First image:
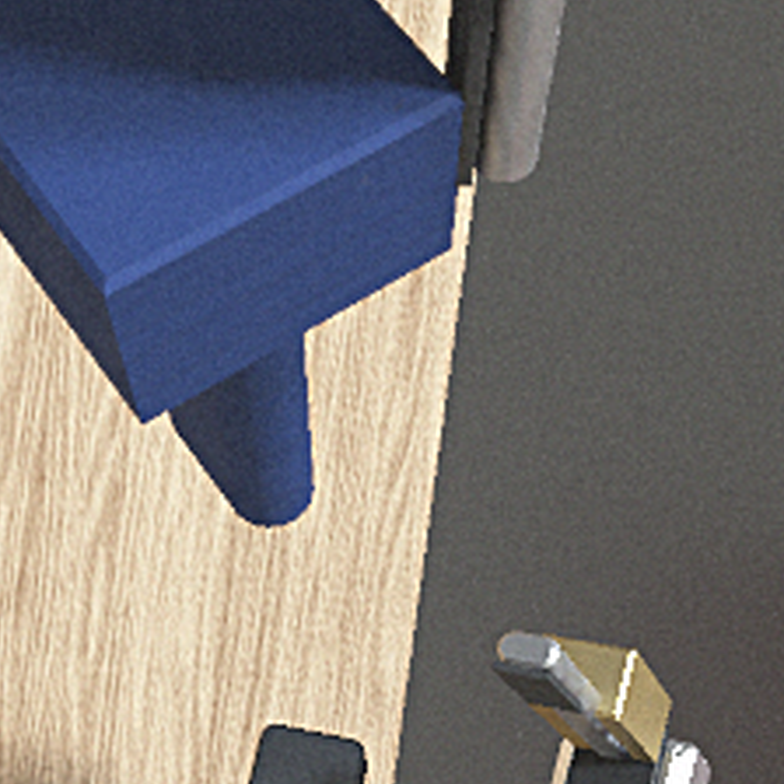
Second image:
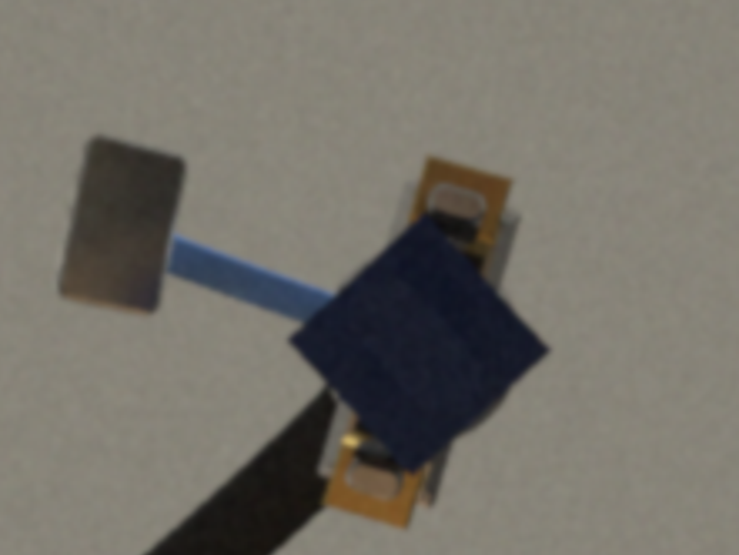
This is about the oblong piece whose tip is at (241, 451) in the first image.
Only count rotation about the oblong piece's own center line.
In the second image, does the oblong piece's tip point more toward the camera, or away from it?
toward
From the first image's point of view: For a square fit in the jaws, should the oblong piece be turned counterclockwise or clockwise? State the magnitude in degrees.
clockwise, 31°
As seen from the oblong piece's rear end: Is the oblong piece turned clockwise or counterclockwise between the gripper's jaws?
counterclockwise
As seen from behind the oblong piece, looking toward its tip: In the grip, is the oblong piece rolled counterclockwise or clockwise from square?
counterclockwise
